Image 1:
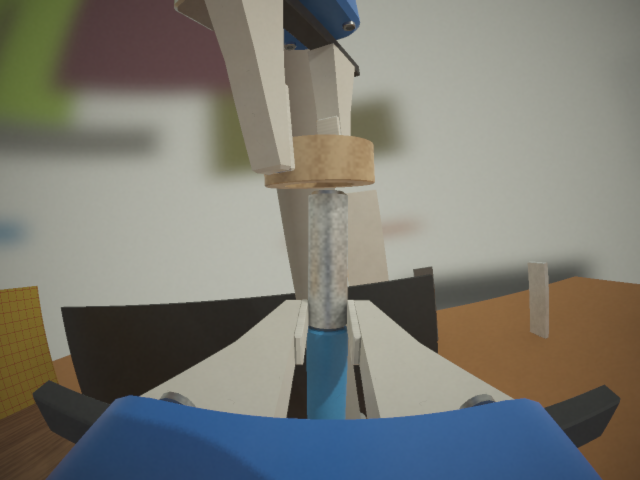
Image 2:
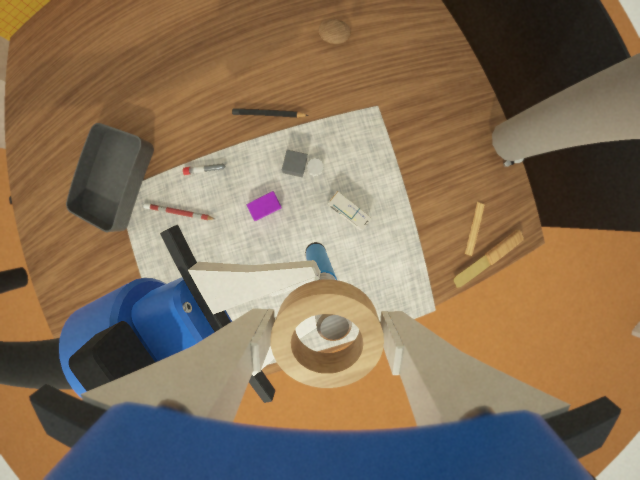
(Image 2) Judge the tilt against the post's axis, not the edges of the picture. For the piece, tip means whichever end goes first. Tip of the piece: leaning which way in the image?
Right
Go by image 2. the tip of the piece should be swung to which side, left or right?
left
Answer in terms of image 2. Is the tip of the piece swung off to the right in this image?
Yes.
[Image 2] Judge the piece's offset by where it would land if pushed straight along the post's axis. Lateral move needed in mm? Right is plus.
2.1 mm
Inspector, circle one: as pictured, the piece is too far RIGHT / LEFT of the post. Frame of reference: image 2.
Left
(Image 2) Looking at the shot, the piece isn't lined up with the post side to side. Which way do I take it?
Right
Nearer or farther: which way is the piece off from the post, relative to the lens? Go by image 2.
Nearer
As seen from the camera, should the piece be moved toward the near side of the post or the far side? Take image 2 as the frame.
far
